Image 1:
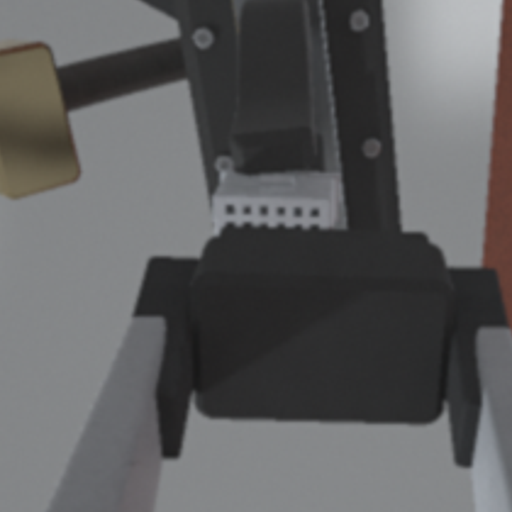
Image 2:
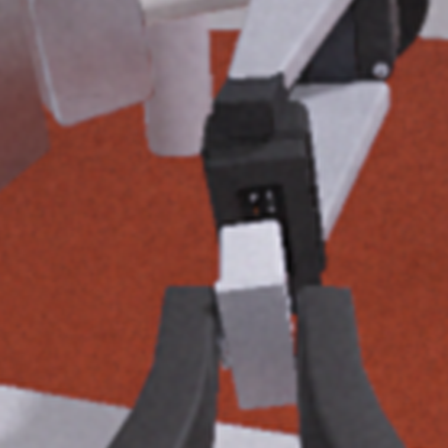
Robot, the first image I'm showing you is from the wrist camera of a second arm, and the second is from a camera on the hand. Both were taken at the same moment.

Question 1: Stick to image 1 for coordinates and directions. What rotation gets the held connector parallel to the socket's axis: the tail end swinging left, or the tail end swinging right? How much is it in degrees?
left, 3 degrees
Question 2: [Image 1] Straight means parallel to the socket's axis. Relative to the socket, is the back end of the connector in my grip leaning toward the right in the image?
Yes
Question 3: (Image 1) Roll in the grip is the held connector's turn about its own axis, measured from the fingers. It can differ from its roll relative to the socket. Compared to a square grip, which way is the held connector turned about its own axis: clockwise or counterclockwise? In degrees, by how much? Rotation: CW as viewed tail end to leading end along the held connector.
counterclockwise, 7 degrees
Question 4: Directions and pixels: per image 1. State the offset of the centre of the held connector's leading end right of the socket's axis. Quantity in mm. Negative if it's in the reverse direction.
-9.4
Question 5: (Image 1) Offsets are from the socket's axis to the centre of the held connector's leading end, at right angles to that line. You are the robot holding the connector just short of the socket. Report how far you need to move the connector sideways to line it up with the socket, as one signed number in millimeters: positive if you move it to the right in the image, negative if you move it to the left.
+9.4 mm
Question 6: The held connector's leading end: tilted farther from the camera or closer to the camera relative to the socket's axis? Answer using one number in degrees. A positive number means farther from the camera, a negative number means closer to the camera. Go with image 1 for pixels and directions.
-1
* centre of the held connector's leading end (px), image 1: (272,219)
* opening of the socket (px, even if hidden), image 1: (323,285)
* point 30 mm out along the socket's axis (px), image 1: (325,220)
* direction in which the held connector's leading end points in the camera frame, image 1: [-0.02, 0.44, -0.90]
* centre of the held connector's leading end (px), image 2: (257,280)
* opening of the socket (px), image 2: (267,234)
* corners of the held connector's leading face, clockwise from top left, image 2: (219,227), (277,220), (291,328), (239,334)
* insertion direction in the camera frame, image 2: [0.02, -0.65, 0.76]
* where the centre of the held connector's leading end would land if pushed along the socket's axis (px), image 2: (257,191)
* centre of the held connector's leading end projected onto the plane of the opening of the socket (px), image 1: (261,280)
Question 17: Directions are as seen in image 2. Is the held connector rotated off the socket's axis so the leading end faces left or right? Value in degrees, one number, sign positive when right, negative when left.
-2
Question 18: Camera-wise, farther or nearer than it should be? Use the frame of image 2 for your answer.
Nearer
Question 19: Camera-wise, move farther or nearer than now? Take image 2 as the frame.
Farther
